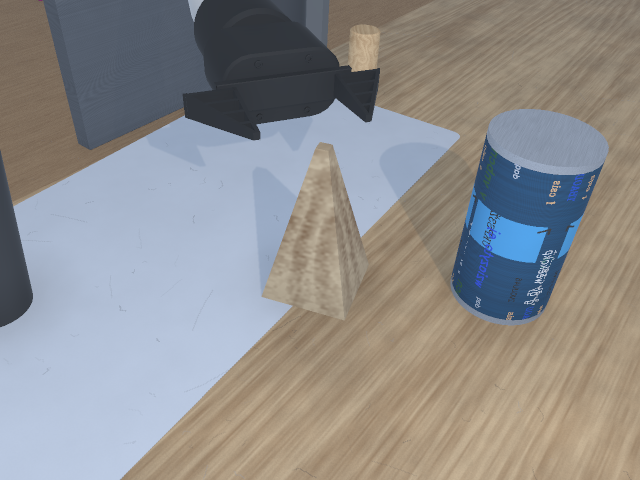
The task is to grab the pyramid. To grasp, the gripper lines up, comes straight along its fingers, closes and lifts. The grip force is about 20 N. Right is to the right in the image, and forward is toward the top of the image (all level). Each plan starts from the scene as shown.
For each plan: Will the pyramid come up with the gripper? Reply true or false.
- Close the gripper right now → false
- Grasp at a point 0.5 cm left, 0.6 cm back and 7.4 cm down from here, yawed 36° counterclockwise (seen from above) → true
